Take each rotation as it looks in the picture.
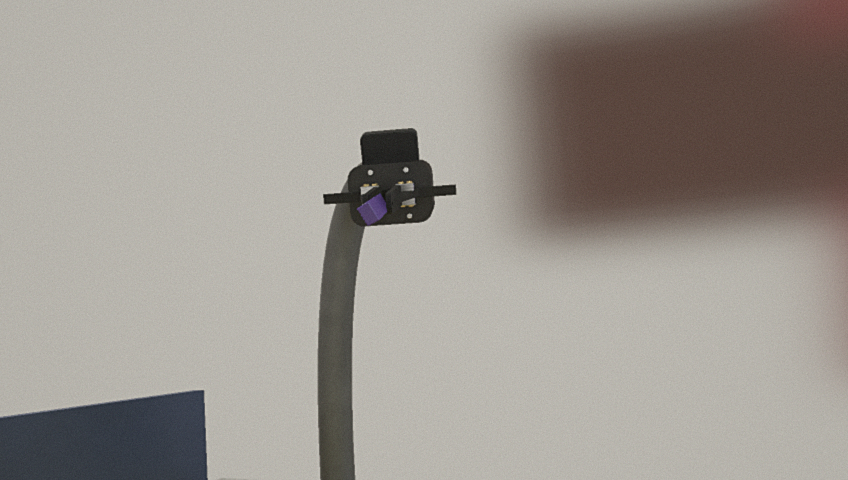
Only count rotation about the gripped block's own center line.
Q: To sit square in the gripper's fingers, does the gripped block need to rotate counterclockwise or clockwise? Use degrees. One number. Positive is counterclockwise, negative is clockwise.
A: -26.9
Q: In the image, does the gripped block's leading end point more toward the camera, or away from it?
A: toward
